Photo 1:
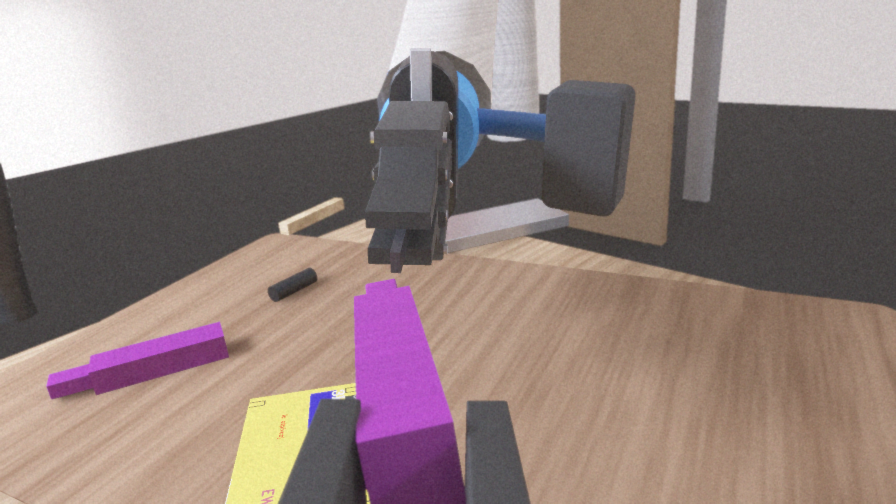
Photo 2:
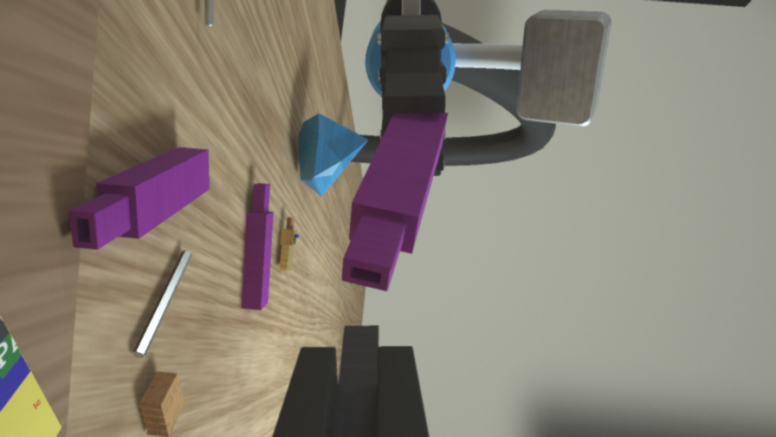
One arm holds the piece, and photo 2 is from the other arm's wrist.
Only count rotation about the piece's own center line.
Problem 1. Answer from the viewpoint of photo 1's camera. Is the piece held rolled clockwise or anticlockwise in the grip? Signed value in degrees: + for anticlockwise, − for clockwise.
9
